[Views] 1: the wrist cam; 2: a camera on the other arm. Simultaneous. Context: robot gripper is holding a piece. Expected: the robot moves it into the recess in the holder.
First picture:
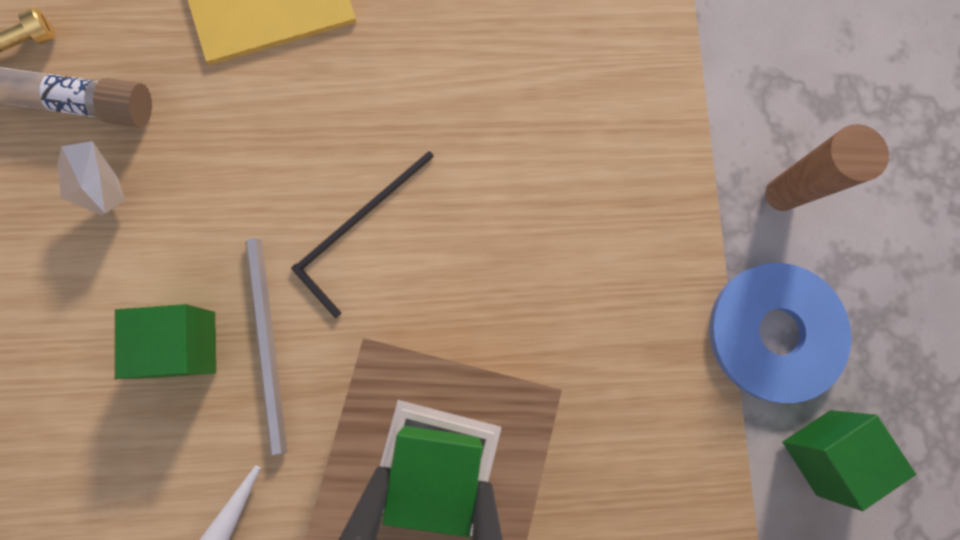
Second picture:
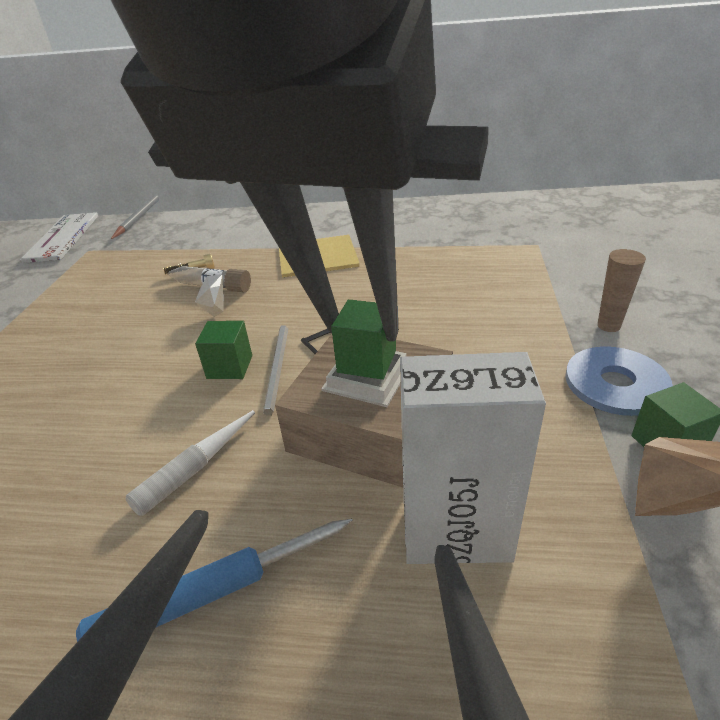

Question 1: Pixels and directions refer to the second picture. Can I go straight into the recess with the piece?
No. Twist the piece 6° clockwise, as seen from its tail end. Then guide it straight in.

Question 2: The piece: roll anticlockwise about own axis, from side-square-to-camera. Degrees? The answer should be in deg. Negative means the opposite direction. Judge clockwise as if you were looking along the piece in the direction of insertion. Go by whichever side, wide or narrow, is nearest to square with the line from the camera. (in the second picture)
-20
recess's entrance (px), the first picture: (435,470)
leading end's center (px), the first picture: (435,469)
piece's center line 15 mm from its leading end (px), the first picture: (434,478)
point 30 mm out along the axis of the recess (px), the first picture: (432,490)
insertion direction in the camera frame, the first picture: [-0.04, 0.15, 0.99]
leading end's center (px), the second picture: (367,361)
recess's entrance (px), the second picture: (366,365)
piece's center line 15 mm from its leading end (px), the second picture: (365,334)
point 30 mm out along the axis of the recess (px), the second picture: (362,308)
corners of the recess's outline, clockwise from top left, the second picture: (353,344), (401,354), (381,387), (331,375)
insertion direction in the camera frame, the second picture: [0.07, 0.78, 0.62]
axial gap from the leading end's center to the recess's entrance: 1.5 mm
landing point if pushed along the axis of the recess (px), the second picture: (367,364)
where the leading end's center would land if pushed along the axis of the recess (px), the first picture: (435,468)
